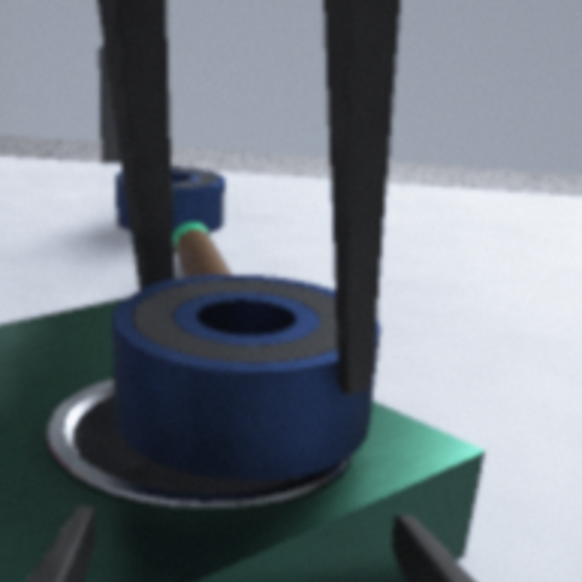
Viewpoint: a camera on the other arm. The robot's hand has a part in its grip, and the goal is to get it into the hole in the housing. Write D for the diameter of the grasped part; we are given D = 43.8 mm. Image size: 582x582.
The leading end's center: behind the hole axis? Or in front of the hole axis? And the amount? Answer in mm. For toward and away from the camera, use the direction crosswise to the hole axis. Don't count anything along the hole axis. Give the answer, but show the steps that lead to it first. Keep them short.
Leading end at (242, 416), hole at (202, 426)
Gap along the axis ≈ 1.9 mm
Pushed straight in, it lands at (241, 426)
Its miss has a component of 2.5 px away from the viewer
Scale that way ≈ 2.5 px/mm
Offset = 2.5 / 2.5 = 1.0 mm
Answer: behind, 1.0 mm
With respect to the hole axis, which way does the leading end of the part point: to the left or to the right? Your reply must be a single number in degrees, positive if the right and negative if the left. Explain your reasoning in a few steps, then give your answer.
Leading end at (242, 416)
10 mm back along its center line: (244, 362)
If it were straight, that would be at (245, 361)
The difference has a component of 0.8 px to the left
At about 5.97 px/mm, that's 0.8 / 5.97 = 0.1 mm
Its top leans asin(0.1 / 10) = 1° that way, so its leading end points to the right
Answer: 1
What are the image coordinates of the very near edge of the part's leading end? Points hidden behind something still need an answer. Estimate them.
(242, 480)
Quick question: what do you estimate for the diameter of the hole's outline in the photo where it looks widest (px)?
259 px
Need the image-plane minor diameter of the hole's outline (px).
113 px
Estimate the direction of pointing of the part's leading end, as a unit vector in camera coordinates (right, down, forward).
[-0.03, 0.86, 0.51]
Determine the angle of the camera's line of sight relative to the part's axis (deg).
63°
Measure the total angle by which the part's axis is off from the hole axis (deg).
2°
